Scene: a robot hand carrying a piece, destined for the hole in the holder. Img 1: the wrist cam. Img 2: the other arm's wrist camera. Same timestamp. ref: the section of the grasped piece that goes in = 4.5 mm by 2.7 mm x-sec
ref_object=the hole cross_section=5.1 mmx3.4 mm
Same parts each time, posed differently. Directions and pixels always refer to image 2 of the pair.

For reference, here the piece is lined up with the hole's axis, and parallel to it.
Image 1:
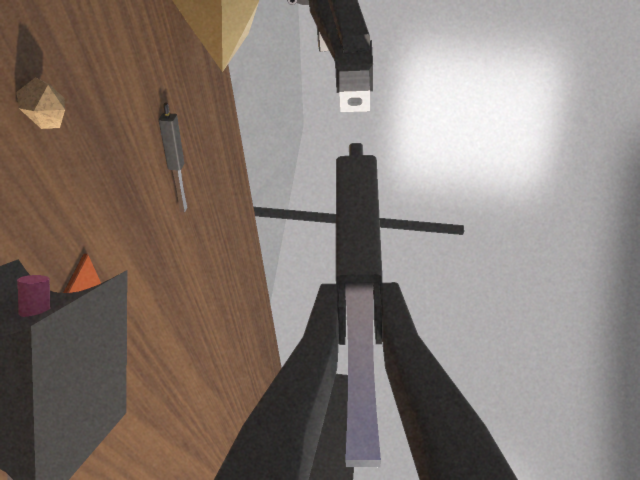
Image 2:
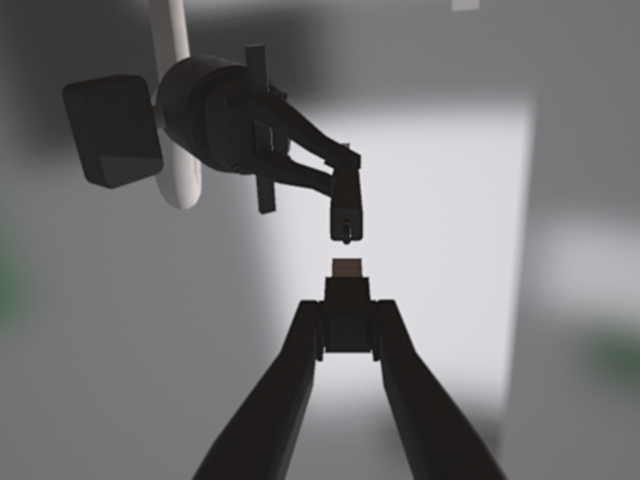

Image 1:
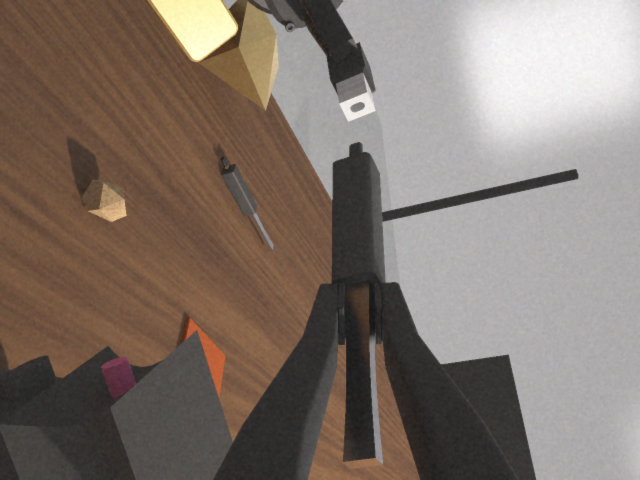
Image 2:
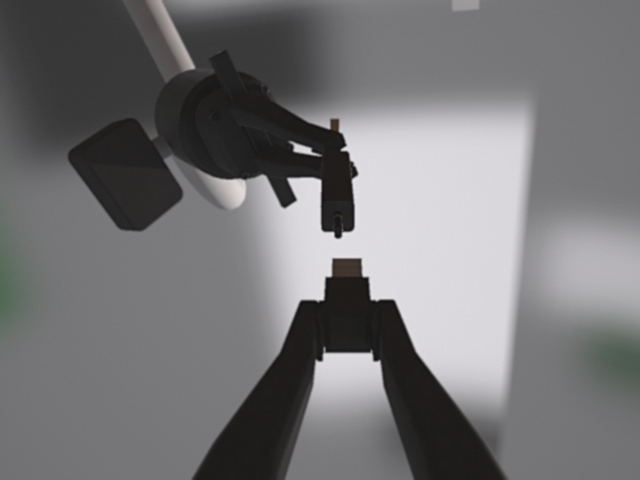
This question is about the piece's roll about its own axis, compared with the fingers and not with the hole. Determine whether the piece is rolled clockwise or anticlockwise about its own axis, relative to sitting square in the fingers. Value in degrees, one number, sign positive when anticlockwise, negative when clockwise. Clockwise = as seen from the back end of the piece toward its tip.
20.3
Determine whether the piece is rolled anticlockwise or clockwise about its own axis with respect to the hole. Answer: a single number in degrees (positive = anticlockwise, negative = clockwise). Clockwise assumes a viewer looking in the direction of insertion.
0.4
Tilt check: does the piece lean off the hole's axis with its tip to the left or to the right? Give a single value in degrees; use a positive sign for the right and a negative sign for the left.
1.4
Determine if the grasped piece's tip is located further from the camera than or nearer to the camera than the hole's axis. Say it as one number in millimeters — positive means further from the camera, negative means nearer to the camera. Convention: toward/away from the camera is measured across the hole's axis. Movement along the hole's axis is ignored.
-2.3
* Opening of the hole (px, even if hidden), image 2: (347, 273)
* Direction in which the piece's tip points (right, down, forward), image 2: [-0.01, 0.52, -0.85]

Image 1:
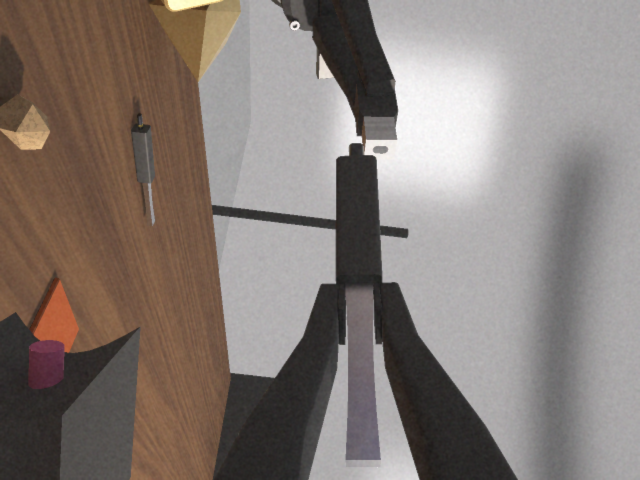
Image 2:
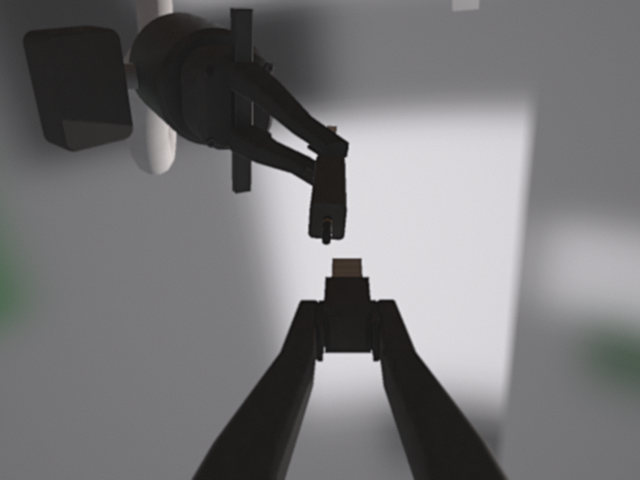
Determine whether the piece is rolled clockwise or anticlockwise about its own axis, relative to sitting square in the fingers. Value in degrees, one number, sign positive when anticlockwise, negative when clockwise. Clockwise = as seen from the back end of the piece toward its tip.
0.0
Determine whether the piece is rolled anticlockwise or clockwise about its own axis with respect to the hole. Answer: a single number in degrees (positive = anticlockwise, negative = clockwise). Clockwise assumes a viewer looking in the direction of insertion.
5.6
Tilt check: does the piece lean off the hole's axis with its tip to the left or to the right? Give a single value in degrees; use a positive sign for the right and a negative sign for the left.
0.3
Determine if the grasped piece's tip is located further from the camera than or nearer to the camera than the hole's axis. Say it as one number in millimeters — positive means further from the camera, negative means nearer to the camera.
-8.4
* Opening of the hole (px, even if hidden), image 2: (347, 273)
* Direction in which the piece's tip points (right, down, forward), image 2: [-0.03, 0.47, -0.88]

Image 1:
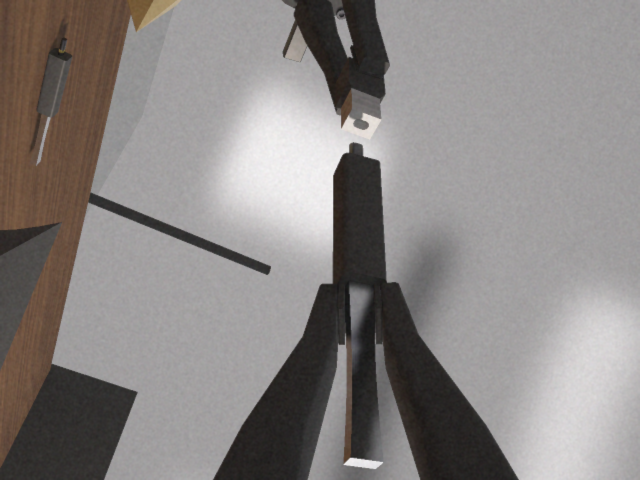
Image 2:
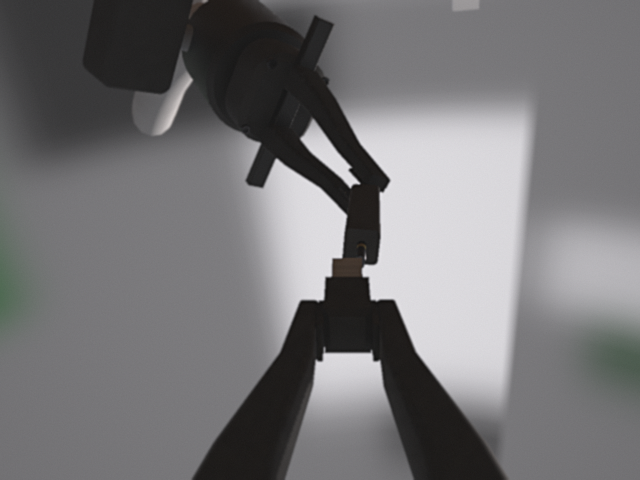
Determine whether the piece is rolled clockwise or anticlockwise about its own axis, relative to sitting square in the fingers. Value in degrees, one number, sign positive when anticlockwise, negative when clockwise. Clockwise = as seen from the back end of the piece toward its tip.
-21.2
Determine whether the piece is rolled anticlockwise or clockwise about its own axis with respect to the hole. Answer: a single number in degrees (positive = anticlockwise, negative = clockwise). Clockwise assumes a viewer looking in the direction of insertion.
4.9
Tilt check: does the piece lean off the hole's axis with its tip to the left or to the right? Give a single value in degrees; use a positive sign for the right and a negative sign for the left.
-3.2
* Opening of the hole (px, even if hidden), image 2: (347, 273)
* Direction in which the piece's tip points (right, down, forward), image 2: [-0.09, 0.42, -0.90]

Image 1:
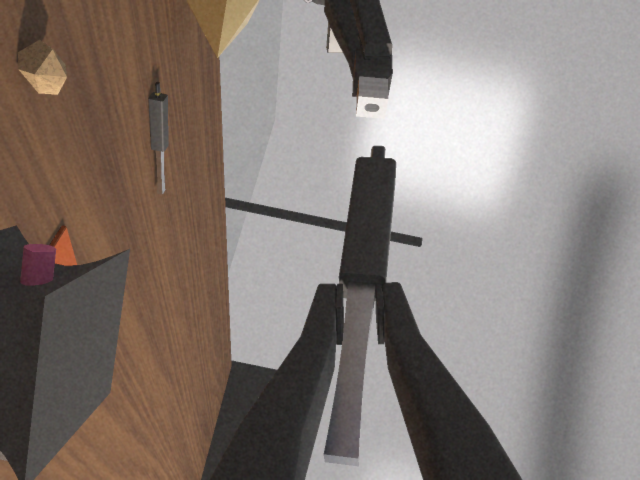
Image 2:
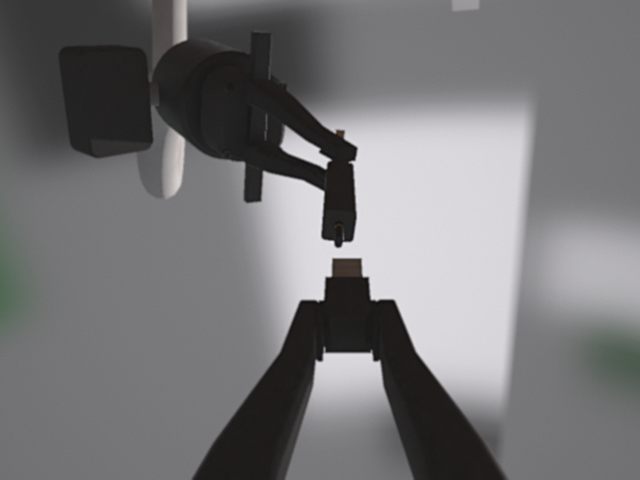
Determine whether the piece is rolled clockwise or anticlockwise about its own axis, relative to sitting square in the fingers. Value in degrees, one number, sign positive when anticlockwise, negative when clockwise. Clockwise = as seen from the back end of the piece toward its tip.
-0.1
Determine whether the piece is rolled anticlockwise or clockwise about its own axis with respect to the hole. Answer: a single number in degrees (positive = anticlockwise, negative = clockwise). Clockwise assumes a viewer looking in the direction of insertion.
7.4
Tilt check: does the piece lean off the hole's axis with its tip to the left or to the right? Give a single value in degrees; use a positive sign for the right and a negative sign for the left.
0.2
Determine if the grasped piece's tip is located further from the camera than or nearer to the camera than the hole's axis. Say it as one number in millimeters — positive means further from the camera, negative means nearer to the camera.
1.8
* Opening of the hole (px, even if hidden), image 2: (347, 273)
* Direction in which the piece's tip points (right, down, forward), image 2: [-0.03, 0.51, -0.86]
